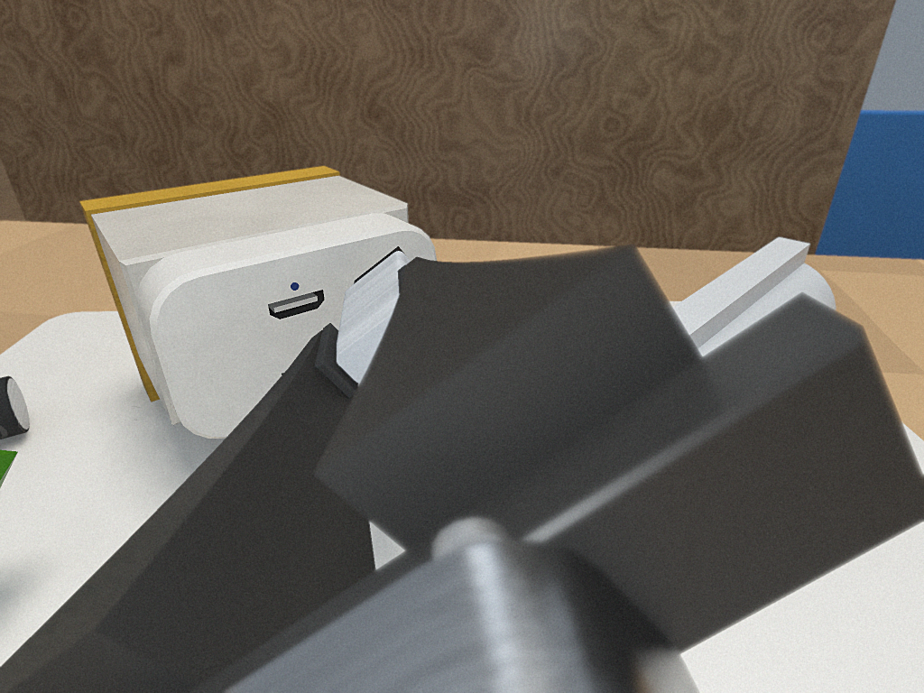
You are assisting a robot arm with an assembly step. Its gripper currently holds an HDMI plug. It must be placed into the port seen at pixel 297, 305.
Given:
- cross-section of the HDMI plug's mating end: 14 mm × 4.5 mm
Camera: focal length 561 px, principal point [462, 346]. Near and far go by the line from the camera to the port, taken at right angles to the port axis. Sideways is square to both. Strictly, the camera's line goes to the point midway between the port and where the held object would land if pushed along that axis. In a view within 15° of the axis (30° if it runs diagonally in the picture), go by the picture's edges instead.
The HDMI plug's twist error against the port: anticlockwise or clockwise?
The twist error is anticlockwise.

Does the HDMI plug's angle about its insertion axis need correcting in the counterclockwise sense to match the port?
No.

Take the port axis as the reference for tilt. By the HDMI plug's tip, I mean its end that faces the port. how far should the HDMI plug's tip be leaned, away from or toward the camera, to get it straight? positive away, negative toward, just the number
-23°

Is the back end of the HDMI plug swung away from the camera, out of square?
No

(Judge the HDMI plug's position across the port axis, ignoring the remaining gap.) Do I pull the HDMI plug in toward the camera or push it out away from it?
Pull it in toward the camera, 7.4 mm.

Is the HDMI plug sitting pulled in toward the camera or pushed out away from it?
Pushed out away from the camera, 7.4 mm.

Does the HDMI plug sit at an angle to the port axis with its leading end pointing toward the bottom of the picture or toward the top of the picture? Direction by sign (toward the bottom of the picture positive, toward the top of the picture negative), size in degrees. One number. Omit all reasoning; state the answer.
-20

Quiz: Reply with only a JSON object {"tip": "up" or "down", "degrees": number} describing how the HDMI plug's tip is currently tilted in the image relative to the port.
{"tip": "up", "degrees": 20}
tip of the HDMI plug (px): [382, 269]
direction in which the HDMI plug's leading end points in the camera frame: [-0.12, -0.45, 0.88]
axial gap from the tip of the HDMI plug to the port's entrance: 0.0096 m
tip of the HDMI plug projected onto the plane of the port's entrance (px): [363, 258]
